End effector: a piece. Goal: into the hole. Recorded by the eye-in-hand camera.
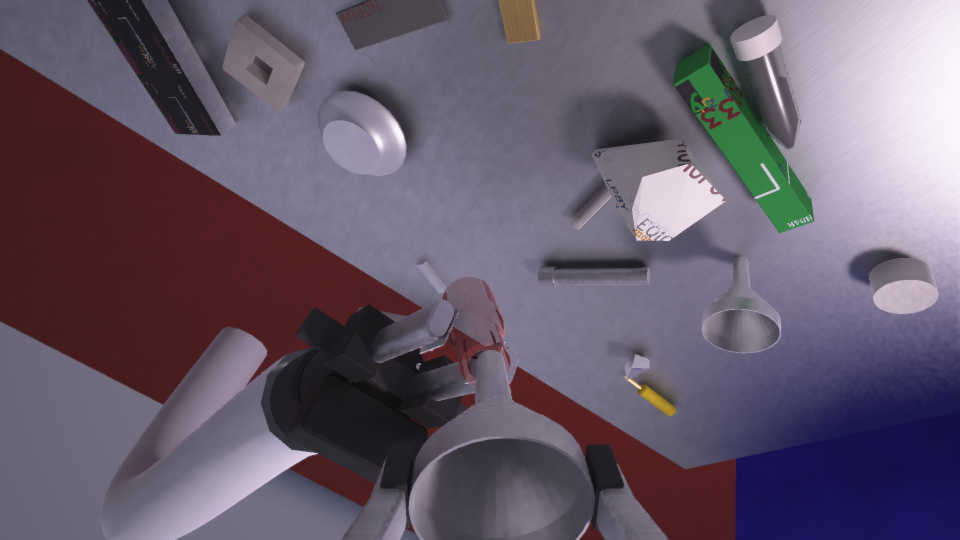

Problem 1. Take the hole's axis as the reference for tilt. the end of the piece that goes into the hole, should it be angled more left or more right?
left

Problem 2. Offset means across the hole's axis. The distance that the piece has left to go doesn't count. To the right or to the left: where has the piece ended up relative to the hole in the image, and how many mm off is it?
To the right, 2.3 mm

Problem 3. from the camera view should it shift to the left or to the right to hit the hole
to the left

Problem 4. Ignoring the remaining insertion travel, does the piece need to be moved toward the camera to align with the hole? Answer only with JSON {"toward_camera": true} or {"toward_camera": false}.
{"toward_camera": false}

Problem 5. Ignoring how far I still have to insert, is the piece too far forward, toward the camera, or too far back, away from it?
It's too far forward.

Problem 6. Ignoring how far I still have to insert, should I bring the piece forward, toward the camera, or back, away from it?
I should bring it back.
